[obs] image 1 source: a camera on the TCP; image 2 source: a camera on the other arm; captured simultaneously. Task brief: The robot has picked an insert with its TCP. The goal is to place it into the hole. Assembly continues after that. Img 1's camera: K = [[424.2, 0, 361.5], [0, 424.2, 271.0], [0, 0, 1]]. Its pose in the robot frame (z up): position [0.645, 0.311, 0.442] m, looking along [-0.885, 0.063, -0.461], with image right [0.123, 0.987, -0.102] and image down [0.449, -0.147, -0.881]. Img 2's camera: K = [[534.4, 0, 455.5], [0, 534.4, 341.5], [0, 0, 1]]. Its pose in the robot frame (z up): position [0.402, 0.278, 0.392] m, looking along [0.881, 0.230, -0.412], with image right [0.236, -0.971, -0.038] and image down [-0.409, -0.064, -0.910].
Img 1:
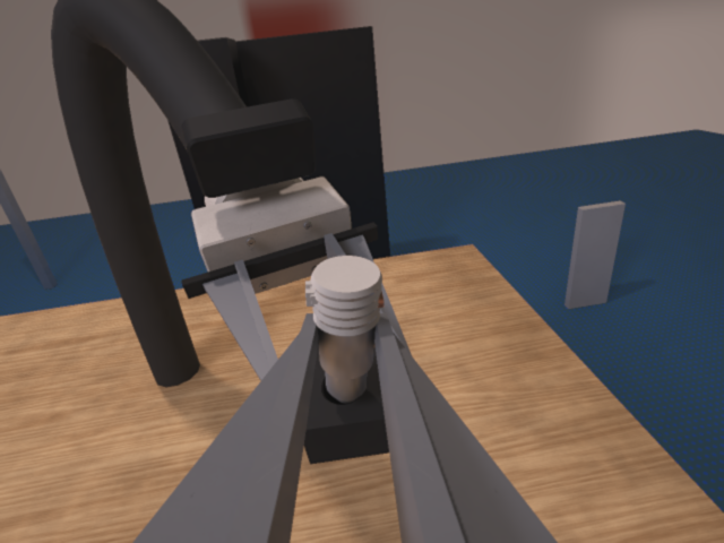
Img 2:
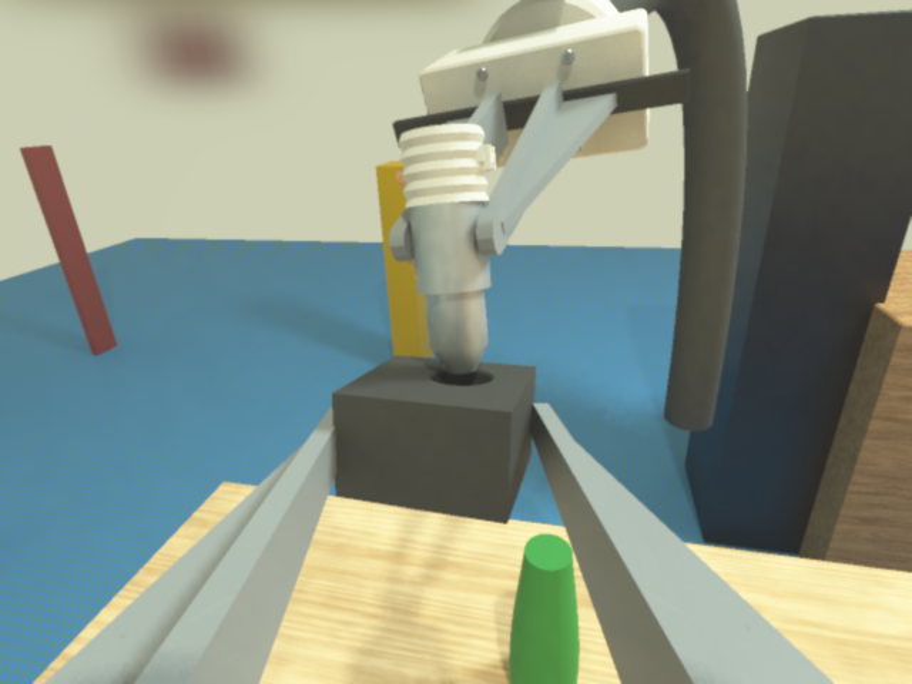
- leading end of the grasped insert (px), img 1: [346, 393]
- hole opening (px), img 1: [342, 386]
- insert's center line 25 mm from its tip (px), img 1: [346, 350]
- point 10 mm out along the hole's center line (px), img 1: [339, 370]
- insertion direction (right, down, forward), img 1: [0.07, 0.76, 0.64]
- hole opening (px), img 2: [461, 376]
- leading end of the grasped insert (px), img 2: [461, 369]
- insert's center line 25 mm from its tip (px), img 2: [452, 274]
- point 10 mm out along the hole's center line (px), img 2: [462, 337]
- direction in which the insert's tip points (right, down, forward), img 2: [0.09, 0.98, 0.19]
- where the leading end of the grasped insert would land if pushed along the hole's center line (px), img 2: [461, 372]
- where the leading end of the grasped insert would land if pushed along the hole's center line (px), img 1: [346, 394]
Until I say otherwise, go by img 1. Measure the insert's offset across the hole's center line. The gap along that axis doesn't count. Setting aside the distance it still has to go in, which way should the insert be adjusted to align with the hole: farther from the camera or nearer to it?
Farther
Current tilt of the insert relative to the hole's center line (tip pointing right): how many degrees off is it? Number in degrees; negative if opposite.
-5.8
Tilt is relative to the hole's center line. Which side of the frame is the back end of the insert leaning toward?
Right
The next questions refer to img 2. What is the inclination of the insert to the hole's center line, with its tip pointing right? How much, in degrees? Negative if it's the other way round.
+5.7
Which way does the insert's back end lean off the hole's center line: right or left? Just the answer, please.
left
